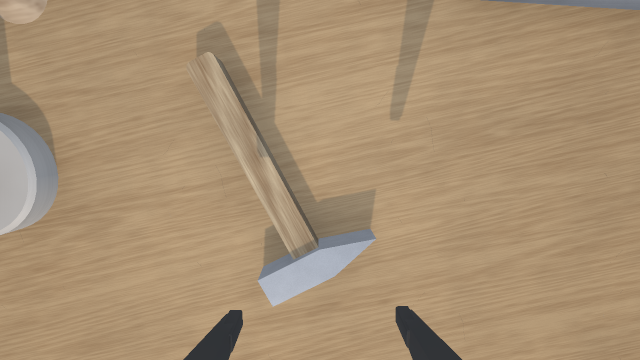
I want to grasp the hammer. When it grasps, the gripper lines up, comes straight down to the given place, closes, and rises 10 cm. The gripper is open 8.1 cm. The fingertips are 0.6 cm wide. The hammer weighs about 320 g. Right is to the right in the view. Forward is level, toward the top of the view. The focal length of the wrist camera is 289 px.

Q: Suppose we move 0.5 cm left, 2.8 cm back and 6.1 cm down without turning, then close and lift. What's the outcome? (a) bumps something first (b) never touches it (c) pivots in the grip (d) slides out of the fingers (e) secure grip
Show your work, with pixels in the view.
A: Open fingertips: (257, 301) and (365, 299)
Their height above the table: 1.6 cm
Way in: clear.
The fingers overlap it by 0.7 cm from their tips.
They meet a corner or a slope.
That's too steep for friction to hold.
Answer: d

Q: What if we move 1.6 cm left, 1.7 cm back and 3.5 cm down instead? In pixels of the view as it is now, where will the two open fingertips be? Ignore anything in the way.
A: (233, 308) and (356, 305)

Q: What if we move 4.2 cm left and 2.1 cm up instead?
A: (139, 346) and (316, 342)

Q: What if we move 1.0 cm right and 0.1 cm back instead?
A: (261, 319) and (413, 315)

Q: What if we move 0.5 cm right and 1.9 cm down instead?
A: (259, 297) and (394, 294)

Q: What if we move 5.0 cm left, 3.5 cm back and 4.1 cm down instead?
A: (186, 328) and (304, 325)

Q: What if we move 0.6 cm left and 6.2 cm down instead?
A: (255, 266) and (364, 263)
